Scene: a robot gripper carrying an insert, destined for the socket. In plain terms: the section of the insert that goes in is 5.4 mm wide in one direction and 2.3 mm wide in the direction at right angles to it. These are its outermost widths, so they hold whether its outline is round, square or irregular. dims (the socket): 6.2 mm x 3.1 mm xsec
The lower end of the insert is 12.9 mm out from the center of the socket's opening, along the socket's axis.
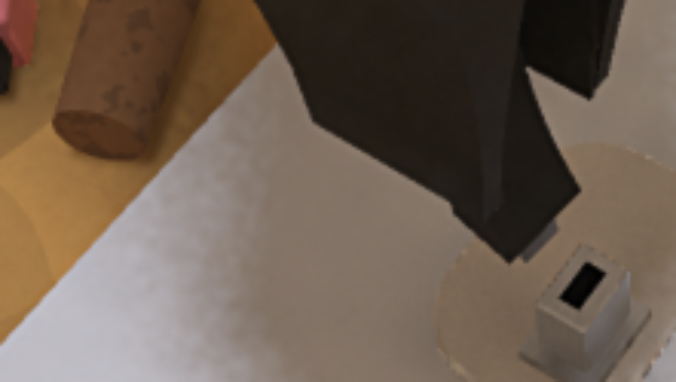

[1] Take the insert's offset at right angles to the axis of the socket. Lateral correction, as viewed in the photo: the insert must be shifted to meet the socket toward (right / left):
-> Right

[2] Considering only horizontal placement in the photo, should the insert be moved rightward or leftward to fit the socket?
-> It should be moved rightward.

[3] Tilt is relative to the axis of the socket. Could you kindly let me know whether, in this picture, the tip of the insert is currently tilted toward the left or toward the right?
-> The tip is tilted toward the right.

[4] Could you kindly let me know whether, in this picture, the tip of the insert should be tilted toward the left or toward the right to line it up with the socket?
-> The tip should be tilted toward the left.

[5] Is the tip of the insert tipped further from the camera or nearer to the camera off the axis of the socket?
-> Further
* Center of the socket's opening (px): (582, 285)
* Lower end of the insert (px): (535, 240)
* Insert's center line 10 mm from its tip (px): (519, 207)
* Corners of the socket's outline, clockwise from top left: (586, 260), (607, 272), (579, 311), (557, 298)
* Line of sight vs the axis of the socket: 27°
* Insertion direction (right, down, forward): [0.03, 0.45, 0.89]
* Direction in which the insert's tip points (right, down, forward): [0.14, 0.32, 0.94]
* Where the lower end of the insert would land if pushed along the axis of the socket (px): (541, 292)
